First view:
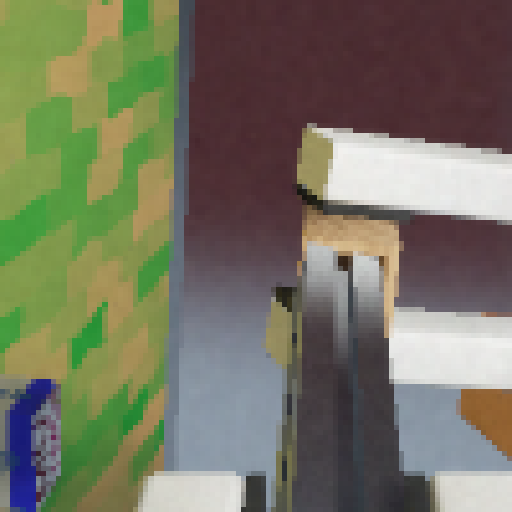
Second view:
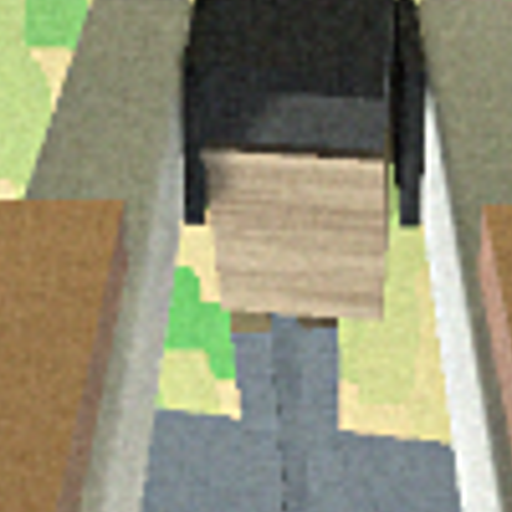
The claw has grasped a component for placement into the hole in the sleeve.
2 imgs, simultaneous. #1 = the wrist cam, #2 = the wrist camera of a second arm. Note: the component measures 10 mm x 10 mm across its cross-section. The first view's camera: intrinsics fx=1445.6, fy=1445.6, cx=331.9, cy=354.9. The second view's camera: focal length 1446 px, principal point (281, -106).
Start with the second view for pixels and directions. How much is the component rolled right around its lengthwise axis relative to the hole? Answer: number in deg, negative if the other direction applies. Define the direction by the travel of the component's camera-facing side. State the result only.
9
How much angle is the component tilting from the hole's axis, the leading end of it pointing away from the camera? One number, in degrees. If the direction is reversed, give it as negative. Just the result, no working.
0
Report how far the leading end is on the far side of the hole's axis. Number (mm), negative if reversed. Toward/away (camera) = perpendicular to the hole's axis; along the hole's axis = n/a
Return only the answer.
3
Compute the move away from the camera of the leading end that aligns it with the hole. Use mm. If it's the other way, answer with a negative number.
-3
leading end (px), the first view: (334, 284)
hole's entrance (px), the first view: (347, 288)
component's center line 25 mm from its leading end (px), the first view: (334, 342)
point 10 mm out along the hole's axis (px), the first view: (348, 309)
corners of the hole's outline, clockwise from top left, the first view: (314, 250), (387, 256), (380, 326), (307, 320)
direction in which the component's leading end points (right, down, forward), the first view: [0.00, -0.33, 0.94]
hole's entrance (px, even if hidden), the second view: (309, 248)
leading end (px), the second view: (282, 284)
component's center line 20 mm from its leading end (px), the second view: (290, 399)
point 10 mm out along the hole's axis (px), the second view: (312, 313)
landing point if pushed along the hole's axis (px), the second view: (278, 226)
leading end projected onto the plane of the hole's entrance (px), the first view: (334, 266)
